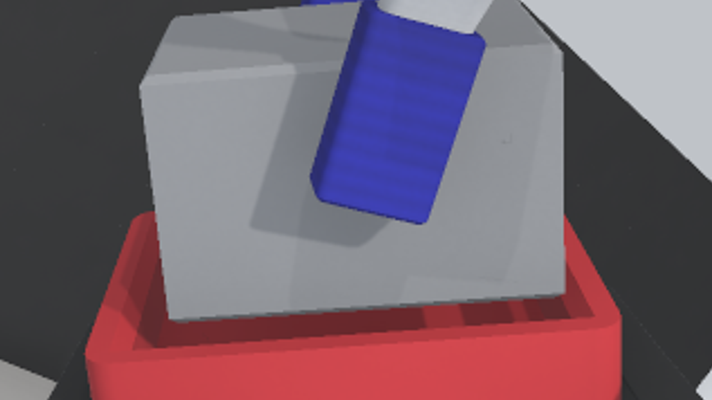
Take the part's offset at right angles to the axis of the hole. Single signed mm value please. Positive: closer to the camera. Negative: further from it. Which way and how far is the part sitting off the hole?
1.9
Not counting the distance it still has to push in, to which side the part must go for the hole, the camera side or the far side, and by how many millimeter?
To the far side, 1.9 mm.
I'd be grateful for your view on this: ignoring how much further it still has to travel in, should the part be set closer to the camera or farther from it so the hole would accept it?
farther
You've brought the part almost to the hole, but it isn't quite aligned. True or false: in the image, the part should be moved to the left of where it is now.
True
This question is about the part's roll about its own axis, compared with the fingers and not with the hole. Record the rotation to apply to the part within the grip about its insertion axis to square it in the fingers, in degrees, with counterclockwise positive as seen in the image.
+6°
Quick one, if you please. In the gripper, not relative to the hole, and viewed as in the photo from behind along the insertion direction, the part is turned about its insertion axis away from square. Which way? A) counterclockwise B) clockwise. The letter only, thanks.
B
